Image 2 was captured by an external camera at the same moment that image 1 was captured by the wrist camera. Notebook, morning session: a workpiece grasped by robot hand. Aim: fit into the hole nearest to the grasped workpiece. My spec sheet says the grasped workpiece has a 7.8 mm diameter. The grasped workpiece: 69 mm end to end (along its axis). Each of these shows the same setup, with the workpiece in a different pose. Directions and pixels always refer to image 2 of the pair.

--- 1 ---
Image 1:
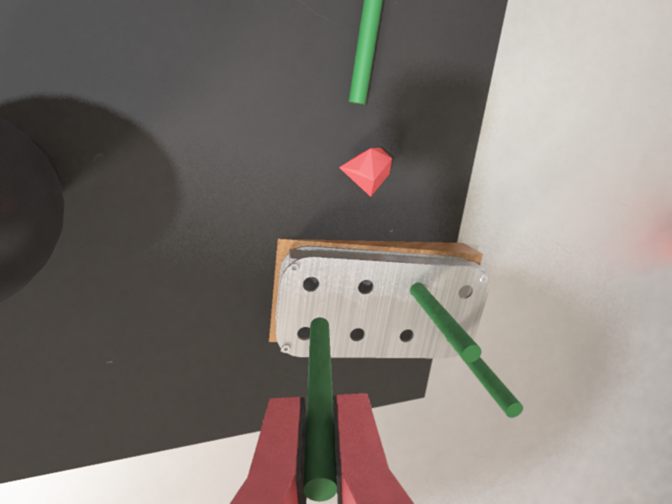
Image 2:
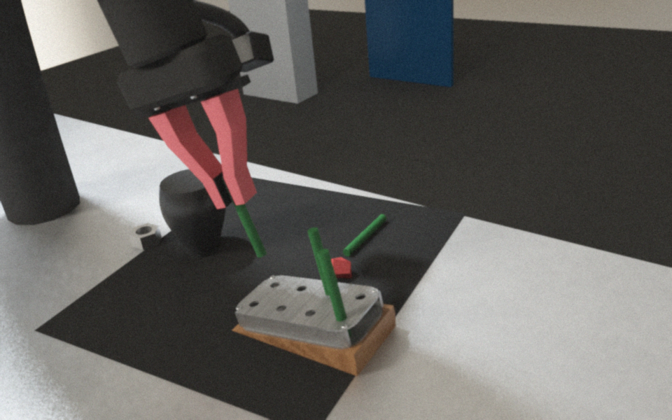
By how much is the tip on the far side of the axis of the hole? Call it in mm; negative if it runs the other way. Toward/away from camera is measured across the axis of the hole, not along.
-3.2

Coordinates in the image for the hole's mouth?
[275, 284]

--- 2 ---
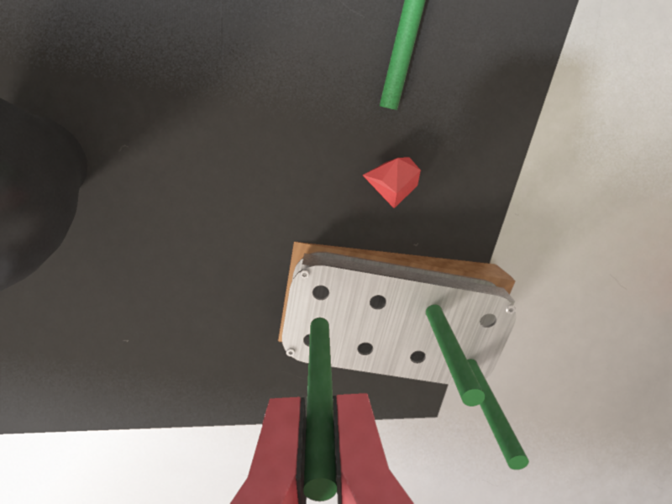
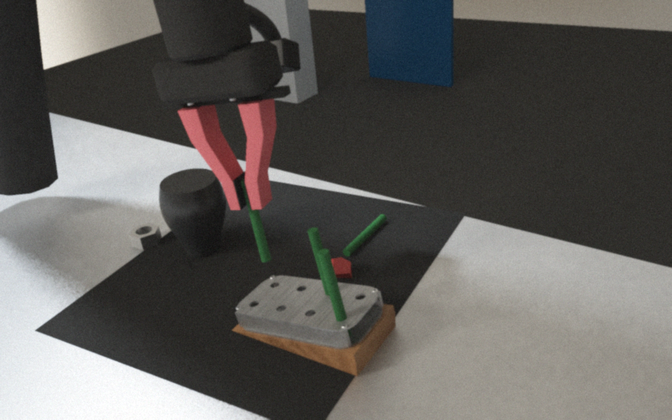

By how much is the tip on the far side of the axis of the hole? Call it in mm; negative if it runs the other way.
-1.4

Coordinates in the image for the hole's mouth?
[275, 284]

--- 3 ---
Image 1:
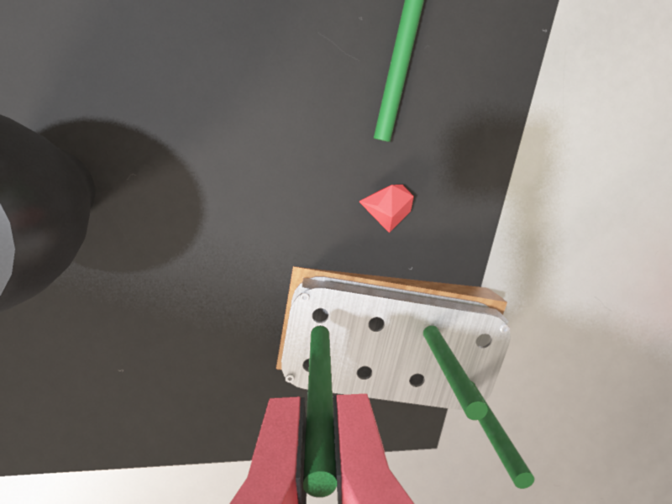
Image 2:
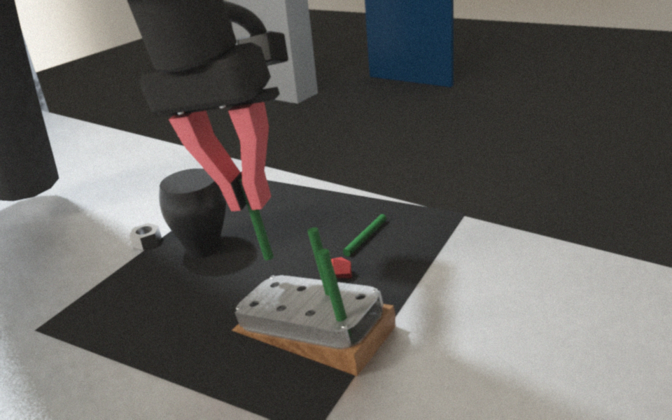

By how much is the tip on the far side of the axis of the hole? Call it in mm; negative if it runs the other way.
+2.9

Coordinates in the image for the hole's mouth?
[275, 284]

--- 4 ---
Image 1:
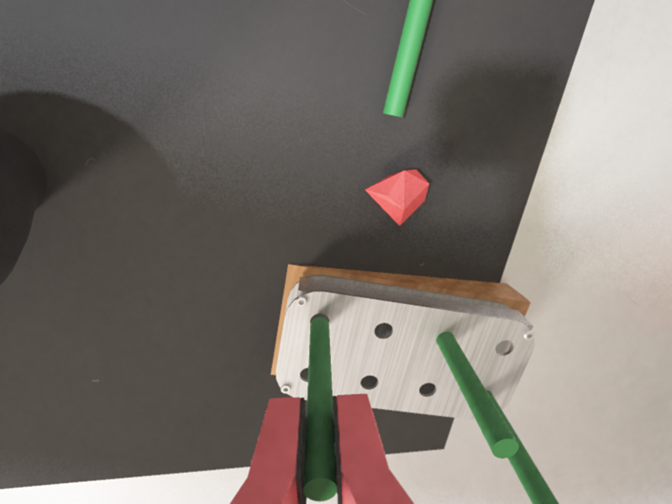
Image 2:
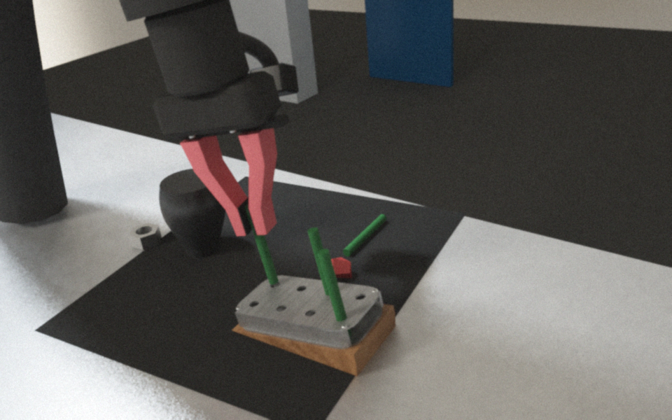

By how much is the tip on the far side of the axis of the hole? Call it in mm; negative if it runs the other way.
0.0

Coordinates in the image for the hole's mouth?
[275, 284]

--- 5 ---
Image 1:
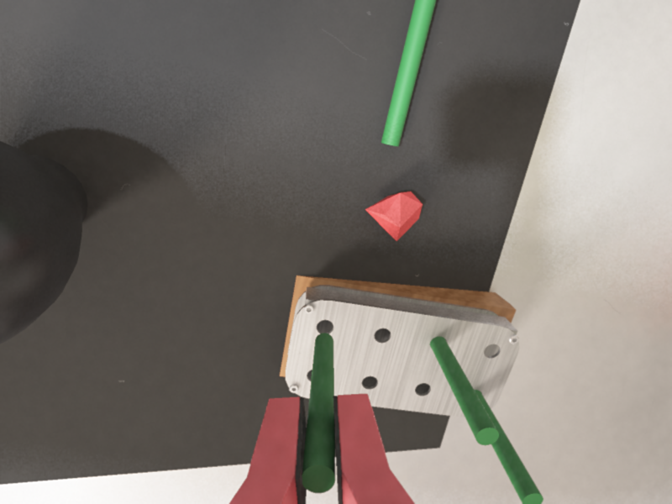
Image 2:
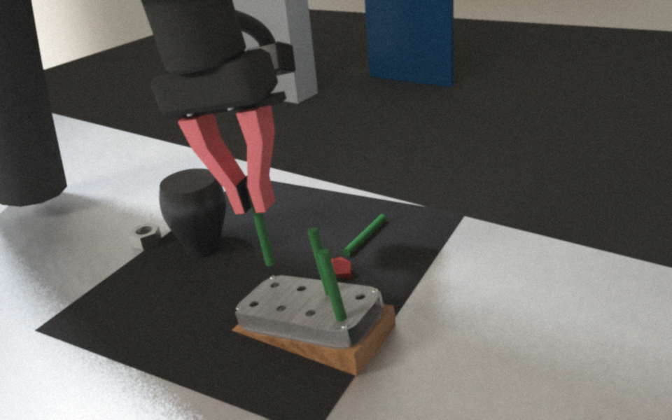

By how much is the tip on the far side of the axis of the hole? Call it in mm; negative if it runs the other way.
+3.5

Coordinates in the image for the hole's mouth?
[275, 284]

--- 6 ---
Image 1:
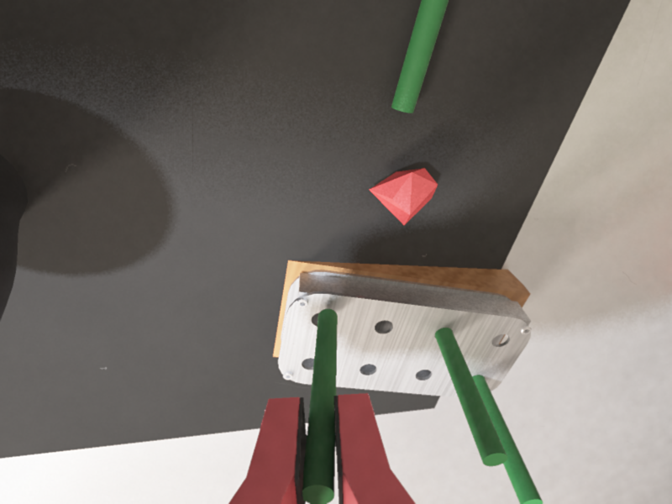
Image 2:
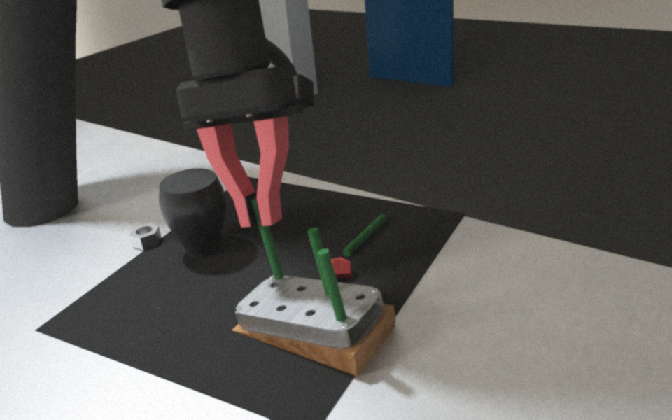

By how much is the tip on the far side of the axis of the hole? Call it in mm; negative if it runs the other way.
+2.4

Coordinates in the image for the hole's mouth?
[275, 284]
